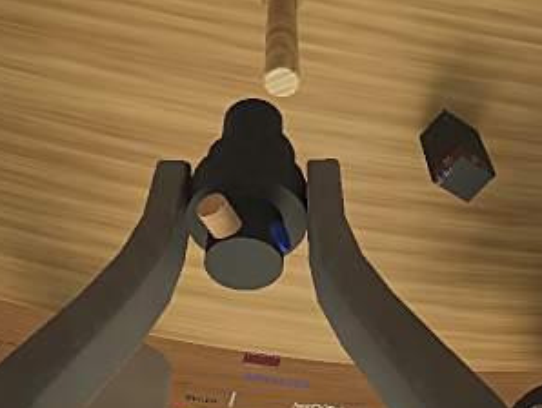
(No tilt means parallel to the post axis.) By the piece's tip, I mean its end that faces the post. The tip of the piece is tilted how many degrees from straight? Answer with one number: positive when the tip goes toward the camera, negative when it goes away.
+2°
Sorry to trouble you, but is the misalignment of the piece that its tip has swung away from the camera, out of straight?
No
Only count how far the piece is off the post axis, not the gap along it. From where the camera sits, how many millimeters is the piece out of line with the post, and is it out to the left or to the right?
6.1 mm, to the left
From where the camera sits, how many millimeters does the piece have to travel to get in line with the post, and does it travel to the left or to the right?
6.1 mm, to the right
